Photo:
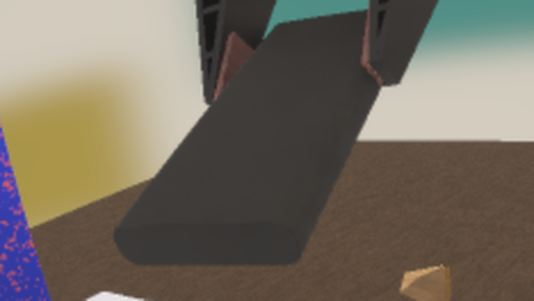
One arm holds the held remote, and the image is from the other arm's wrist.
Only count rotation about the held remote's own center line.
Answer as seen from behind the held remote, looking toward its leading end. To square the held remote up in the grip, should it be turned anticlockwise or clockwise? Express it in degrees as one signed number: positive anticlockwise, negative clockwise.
-7.6
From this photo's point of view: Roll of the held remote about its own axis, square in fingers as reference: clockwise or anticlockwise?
Clockwise
